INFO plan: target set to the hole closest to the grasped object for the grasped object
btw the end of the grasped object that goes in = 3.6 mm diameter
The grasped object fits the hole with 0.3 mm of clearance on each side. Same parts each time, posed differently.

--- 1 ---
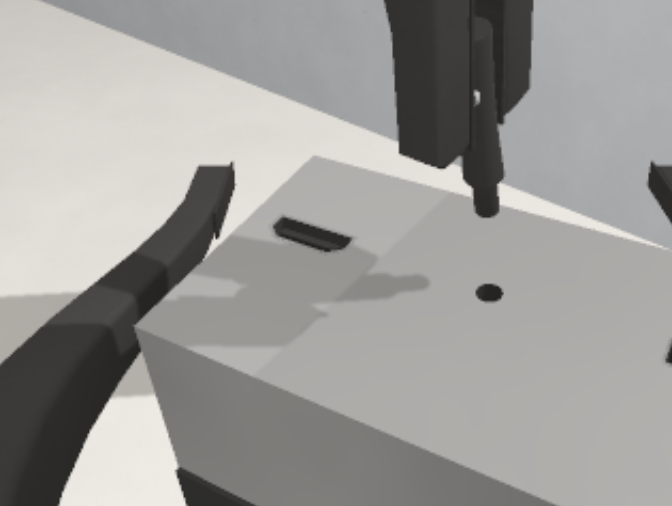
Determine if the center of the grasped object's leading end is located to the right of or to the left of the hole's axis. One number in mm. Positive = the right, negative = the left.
-0.4
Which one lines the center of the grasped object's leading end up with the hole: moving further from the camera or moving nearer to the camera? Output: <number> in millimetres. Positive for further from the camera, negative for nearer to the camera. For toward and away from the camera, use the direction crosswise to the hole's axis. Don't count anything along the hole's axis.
-2.0
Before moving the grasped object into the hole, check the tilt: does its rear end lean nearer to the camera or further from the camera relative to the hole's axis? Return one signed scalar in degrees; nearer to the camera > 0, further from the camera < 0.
8
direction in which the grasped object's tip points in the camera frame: [0.16, 0.75, 0.64]

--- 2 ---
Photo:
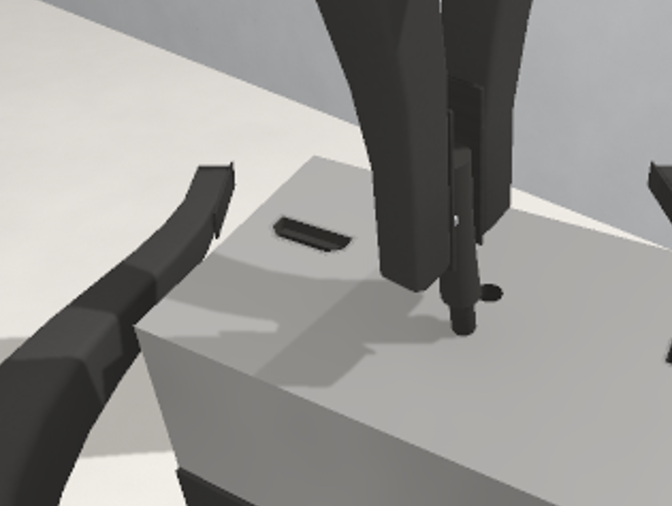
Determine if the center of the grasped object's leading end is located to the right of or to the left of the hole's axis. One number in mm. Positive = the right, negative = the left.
-3.7
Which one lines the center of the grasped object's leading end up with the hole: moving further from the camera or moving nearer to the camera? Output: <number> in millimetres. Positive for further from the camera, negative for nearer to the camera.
7.5
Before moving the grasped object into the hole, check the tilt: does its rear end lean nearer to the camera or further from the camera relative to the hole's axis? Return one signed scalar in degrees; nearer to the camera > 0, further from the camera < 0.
2
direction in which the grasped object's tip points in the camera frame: [0.13, 0.81, 0.58]

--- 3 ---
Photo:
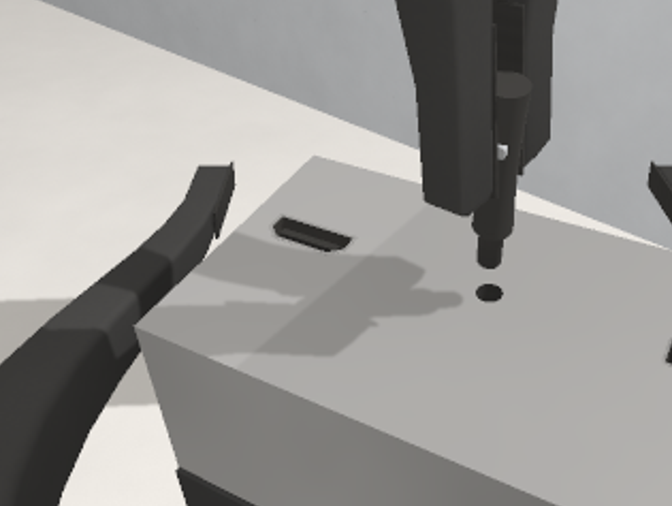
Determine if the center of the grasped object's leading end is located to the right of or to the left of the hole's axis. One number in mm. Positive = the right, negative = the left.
-0.1
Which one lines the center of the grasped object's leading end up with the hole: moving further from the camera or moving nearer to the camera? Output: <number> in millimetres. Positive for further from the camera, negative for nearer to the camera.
1.5
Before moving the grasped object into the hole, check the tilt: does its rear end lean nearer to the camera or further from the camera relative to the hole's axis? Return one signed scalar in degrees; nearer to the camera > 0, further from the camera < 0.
5
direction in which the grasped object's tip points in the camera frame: [0.01, 0.78, 0.63]

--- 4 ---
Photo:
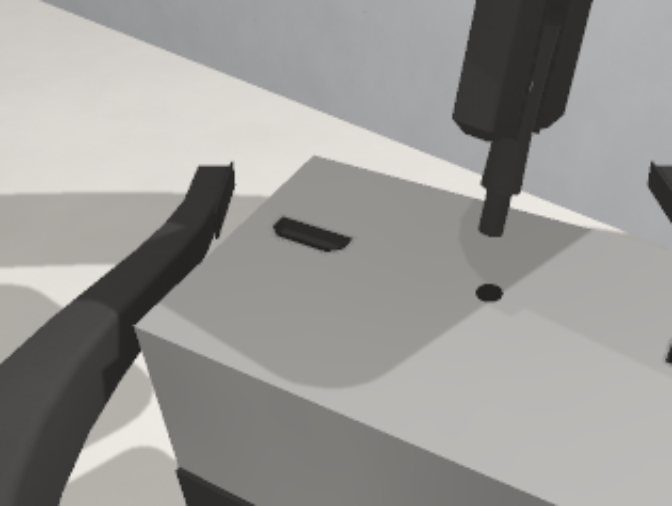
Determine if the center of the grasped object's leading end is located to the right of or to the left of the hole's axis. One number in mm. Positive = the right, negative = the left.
0.1
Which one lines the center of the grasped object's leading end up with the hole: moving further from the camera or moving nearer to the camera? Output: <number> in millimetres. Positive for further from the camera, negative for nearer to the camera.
-0.1
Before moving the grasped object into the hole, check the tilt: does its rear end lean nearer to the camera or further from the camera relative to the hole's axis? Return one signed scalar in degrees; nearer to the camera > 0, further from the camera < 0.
-17
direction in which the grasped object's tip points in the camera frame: [-0.17, 0.94, 0.31]

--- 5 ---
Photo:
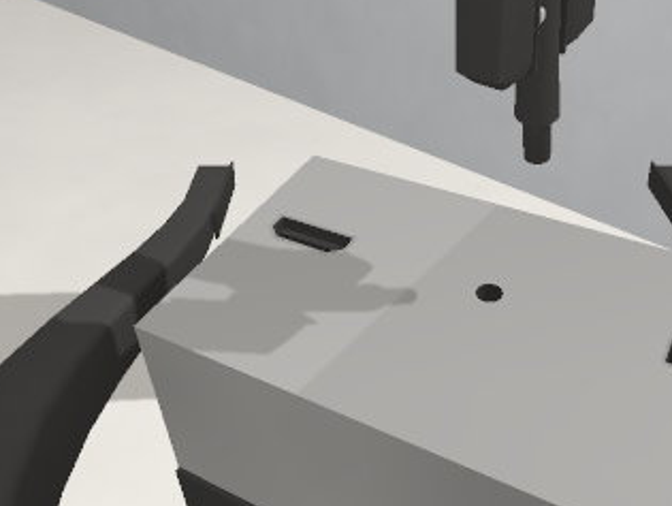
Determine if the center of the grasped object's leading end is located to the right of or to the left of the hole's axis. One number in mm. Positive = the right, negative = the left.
6.2
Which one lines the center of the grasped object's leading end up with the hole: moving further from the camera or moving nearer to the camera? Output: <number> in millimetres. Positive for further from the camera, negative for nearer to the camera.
0.6
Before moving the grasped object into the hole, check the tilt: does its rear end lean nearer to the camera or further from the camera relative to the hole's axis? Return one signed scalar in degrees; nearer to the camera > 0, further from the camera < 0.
4
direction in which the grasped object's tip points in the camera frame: [0.11, 0.79, 0.60]

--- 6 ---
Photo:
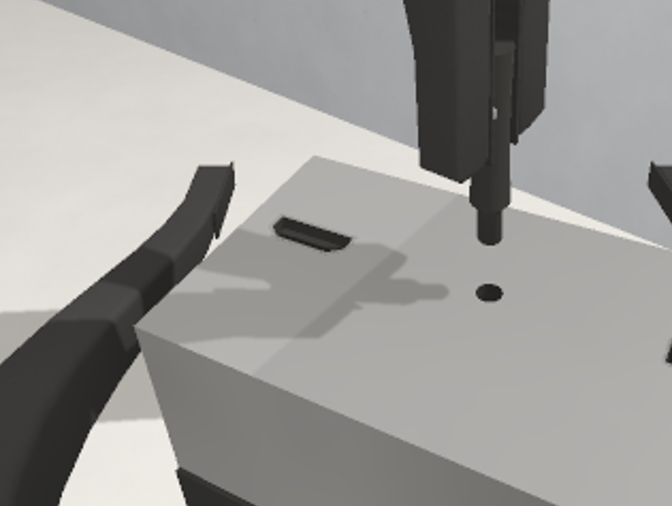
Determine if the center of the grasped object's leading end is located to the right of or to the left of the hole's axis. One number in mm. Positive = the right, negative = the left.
0.0
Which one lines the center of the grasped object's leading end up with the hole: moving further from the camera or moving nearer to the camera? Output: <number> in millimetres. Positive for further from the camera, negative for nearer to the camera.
0.0
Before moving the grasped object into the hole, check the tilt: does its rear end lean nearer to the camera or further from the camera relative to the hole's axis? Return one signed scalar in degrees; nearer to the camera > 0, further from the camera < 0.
0
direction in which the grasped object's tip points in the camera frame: [0.07, 0.83, 0.55]

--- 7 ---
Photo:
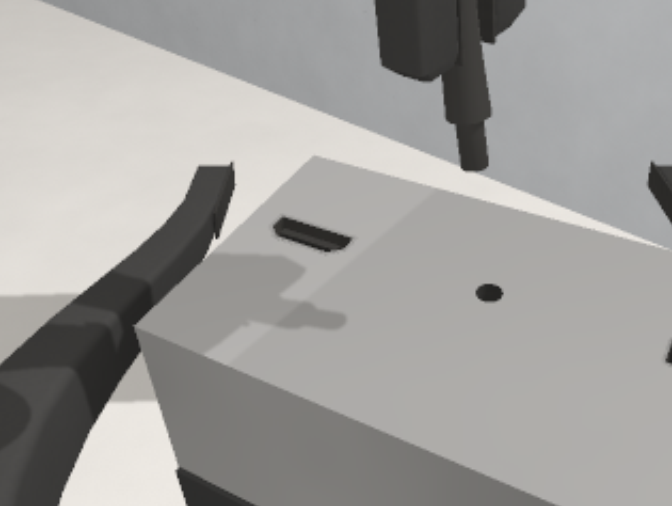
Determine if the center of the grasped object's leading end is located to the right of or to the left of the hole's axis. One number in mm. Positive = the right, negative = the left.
-2.0
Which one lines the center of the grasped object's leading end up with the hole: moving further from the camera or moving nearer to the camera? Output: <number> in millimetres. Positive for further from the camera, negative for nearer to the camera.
6.5
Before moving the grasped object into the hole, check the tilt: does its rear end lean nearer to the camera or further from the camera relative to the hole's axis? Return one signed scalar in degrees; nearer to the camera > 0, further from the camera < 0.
-9
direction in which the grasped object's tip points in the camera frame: [0.16, 0.91, 0.39]

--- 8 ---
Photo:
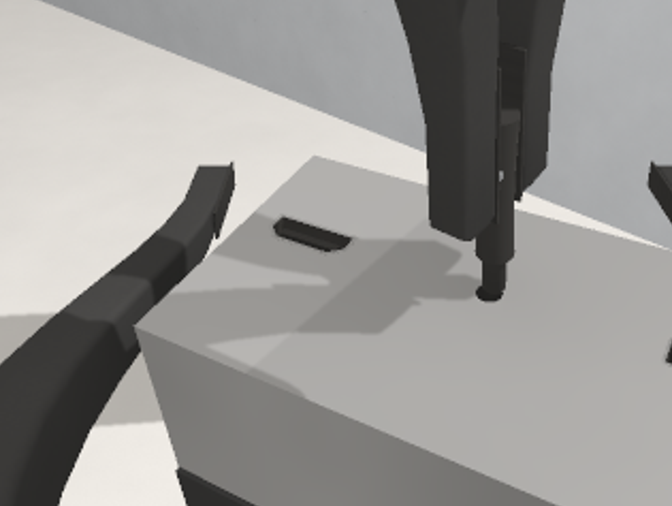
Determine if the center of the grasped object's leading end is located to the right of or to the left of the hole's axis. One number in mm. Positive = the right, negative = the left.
0.7
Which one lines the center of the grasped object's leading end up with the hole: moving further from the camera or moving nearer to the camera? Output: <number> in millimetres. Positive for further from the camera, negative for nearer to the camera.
-1.3
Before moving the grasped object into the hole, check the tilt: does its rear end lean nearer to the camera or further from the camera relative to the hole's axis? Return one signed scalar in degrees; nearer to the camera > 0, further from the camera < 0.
0
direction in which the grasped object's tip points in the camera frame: [0.06, 0.83, 0.56]
